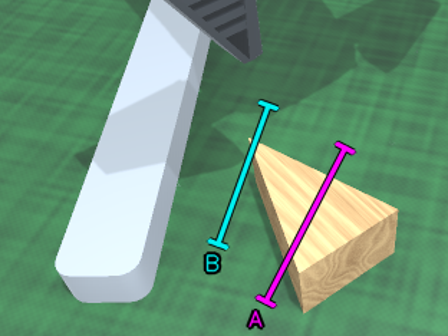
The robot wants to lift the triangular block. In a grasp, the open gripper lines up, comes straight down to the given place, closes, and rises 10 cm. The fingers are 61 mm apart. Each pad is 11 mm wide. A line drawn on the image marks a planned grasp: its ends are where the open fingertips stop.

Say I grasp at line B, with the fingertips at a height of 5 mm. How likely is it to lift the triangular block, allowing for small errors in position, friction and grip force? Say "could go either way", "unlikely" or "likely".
unlikely
